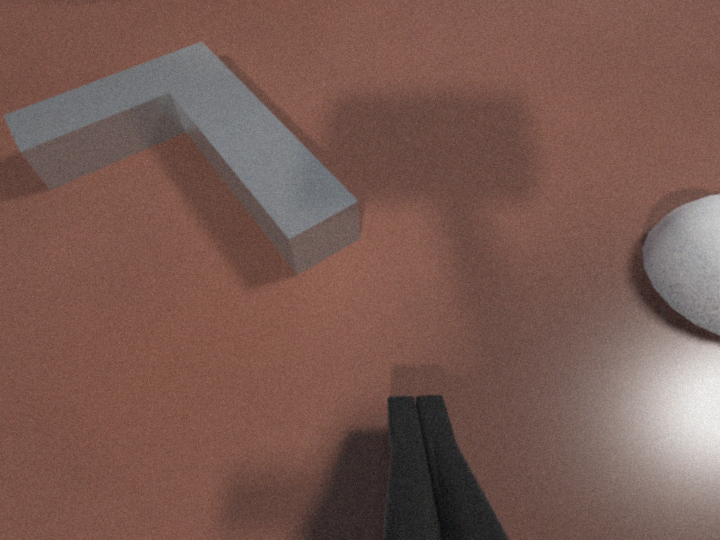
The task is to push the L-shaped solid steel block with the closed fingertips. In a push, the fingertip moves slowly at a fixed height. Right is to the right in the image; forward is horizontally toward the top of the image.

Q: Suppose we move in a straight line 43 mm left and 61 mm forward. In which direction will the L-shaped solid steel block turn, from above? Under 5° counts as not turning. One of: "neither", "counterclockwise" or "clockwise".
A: neither

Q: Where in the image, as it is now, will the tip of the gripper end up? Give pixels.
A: (250, 205)

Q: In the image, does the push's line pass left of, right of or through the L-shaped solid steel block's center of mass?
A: Through it

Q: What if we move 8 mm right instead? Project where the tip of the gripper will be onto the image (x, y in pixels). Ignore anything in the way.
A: (450, 412)

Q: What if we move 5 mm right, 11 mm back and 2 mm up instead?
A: (447, 465)

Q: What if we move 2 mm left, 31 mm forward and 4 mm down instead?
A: (400, 298)

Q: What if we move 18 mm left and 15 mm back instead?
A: (329, 487)
